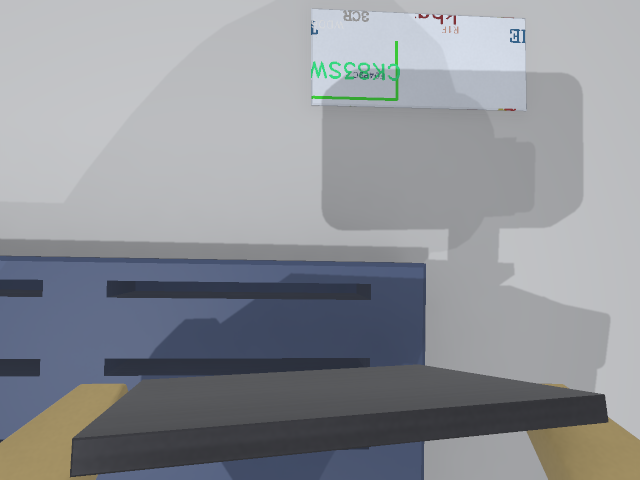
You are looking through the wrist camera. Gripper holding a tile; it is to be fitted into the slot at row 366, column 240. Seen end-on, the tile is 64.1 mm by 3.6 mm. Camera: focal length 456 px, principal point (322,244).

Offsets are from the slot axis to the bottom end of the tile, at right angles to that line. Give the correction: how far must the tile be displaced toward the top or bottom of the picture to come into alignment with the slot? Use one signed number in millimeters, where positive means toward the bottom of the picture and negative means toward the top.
-1.1 mm

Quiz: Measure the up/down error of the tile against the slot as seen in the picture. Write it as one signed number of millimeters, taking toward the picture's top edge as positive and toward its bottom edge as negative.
-1.1 mm

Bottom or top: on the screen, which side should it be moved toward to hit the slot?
top

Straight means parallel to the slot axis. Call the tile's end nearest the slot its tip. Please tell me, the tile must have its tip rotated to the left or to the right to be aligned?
To the right.

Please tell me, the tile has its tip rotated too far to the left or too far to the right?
Too far to the left.

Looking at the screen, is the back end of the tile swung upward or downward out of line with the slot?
upward

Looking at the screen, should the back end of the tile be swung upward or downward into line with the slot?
downward

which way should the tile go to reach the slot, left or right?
left
